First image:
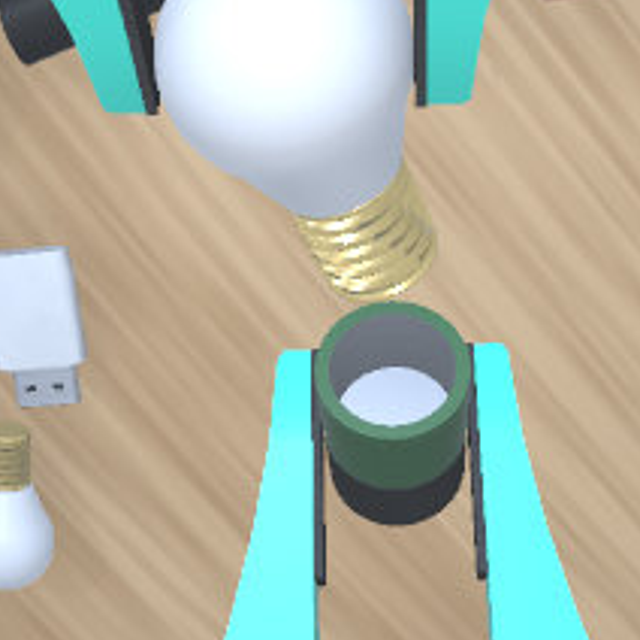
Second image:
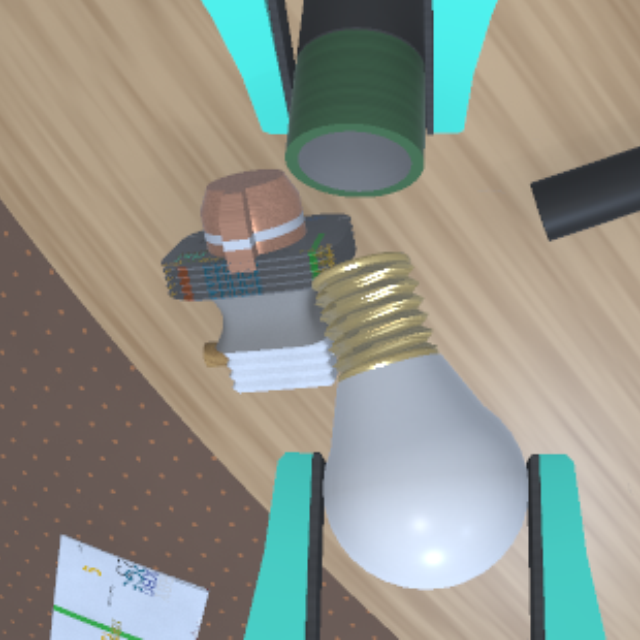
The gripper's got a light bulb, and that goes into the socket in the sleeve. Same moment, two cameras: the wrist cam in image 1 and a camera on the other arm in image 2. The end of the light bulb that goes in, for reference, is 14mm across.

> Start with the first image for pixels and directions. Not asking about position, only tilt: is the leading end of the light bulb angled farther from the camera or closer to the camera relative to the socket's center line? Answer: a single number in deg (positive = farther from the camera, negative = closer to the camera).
-13
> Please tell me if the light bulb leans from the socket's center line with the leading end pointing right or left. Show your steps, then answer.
Leading end at (382, 258)
30 mm back along its center line: (284, 53)
If it were straight, that would be at (373, 86)
The difference has a component of 89.5 px left
At about 10.35 px/mm, that's 89.5 / 10.35 = 8.6 mm
Its back end leans asin(8.6 / 30) = 17° that way, so its leading end points right
Answer: Right
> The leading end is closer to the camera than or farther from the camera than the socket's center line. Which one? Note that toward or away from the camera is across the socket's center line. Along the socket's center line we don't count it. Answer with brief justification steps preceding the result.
The first image: leading end at (382, 258), socket at (392, 368)
The second image: leading end at (360, 268), socket at (354, 163)
Let g be the gap along the axis, d the offset away from the first image's camera, and s the offset to the right in the first image
s ≈ -0.5 mm
In the first image it looks 12.3 mm out along the axis: 0.46 g + 0.89 d = 12.3
In the second image it looks 13.9 mm out along the axis: 0.85 g + 0.52 d + 0.07 s = 13.9
Solving: g = 11.6 mm, d = 7.8 mm
Answer: Farther
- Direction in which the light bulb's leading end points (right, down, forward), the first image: [0.30, 0.75, 0.59]
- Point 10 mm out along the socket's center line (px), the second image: (350, 231)
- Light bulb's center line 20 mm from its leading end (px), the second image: (403, 414)
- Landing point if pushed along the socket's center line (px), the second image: (363, 193)
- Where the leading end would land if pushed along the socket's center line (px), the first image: (385, 309)
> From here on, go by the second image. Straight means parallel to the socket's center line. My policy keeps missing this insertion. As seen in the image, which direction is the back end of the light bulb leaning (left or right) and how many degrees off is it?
Right, 18 degrees
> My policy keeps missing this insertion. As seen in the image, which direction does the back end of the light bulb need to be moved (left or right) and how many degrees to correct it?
Left, 18 degrees
